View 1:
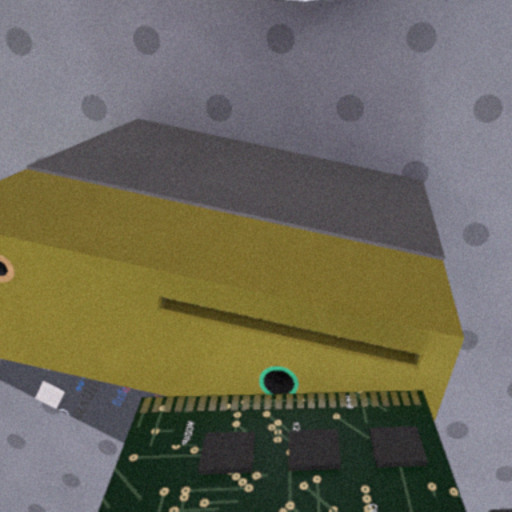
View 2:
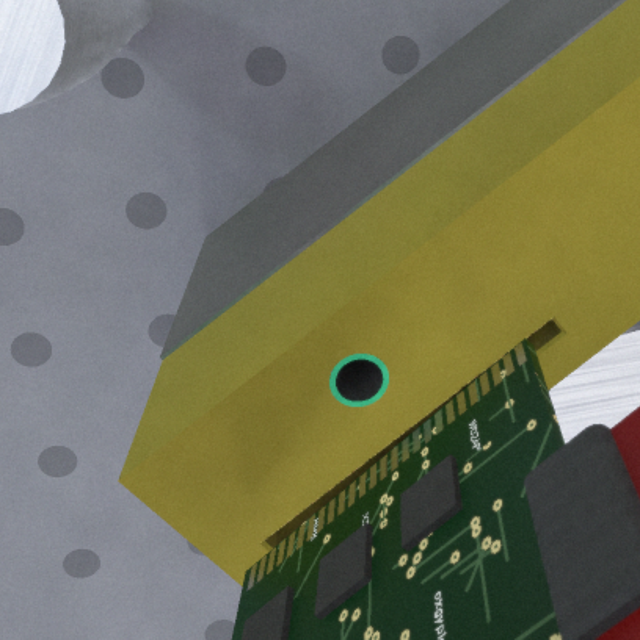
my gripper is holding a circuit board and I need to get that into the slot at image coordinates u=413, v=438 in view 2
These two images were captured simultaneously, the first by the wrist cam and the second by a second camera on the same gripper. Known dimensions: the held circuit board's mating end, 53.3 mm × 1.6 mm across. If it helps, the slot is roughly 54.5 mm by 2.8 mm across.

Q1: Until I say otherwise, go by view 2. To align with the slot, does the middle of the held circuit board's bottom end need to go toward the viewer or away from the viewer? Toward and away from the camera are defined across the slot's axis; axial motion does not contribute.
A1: Away
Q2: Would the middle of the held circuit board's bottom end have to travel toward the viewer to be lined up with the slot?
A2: No
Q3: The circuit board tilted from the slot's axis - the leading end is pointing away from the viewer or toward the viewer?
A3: Toward
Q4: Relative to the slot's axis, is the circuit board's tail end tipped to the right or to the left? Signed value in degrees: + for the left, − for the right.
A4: 8
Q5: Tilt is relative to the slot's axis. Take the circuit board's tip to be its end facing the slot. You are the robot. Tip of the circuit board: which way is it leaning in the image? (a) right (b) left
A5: a
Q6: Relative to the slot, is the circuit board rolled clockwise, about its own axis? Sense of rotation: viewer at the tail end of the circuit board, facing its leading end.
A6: No
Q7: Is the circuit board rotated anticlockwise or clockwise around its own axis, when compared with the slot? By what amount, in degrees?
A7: Anticlockwise, 9 deg
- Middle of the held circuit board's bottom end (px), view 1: [286, 396]
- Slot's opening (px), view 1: [288, 332]
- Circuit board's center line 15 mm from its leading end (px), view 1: [285, 463]
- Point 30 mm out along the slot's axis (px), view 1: [254, 455]
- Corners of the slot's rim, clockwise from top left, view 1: [160, 298], [420, 356], [416, 367], [159, 309]
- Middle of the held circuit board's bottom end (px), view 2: [381, 463]
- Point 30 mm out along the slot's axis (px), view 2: [455, 607]
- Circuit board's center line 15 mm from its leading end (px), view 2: [380, 564]
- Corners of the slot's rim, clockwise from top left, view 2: [264, 543], [553, 320], [563, 333], [276, 554]
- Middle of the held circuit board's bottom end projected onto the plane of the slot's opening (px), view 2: [374, 418]
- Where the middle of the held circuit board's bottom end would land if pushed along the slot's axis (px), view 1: [294, 361]
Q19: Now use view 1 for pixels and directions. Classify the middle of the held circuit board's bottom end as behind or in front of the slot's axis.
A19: Behind
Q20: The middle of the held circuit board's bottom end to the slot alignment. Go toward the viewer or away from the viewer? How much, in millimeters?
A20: Toward, 6.6 mm
